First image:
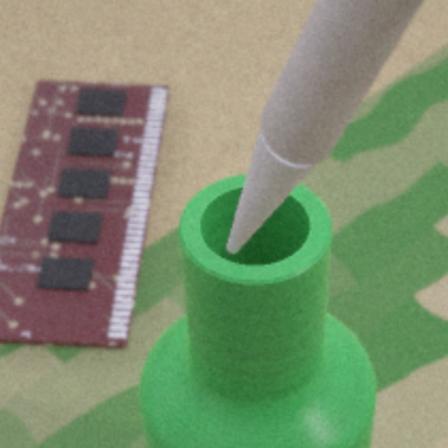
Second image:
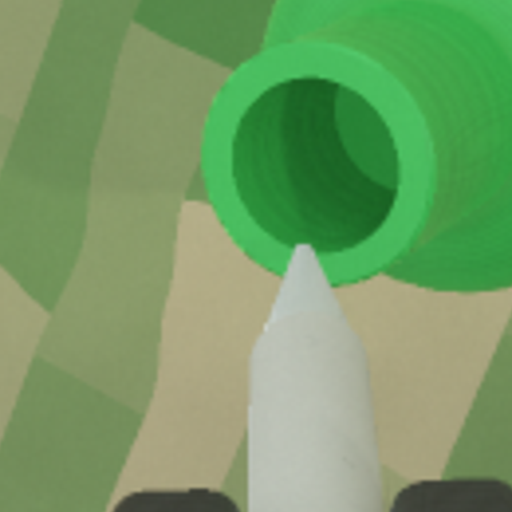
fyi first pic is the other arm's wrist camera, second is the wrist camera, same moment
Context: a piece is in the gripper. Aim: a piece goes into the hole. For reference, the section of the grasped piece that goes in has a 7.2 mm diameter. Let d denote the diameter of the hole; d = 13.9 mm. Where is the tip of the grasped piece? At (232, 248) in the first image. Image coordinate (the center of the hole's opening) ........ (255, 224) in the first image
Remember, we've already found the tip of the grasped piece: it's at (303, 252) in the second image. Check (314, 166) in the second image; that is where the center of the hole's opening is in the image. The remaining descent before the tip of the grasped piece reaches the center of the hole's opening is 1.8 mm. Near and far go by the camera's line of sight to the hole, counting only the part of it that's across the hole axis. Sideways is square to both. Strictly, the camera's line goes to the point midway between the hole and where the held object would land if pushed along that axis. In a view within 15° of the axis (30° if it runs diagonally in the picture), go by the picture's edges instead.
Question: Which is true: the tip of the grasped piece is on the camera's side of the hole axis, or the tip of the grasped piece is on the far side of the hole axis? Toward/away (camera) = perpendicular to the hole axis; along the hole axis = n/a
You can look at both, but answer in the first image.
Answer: camera's side
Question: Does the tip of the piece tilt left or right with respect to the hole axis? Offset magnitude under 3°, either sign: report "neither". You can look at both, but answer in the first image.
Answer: left
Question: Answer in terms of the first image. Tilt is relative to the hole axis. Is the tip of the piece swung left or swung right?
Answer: It's swung left.
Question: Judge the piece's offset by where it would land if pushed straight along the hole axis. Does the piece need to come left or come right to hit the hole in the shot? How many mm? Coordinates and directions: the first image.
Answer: Right, 2.9 mm
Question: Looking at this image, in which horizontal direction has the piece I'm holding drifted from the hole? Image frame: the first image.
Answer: To the left.
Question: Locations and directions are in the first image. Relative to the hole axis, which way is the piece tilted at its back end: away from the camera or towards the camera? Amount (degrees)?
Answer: 14.7° towards
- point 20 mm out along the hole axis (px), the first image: (253, 89)
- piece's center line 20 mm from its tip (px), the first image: (285, 152)
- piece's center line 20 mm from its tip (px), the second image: (308, 346)
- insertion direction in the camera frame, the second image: [0.42, -0.17, 0.89]
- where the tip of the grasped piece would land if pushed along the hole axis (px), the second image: (312, 247)
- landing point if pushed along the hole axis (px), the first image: (232, 259)
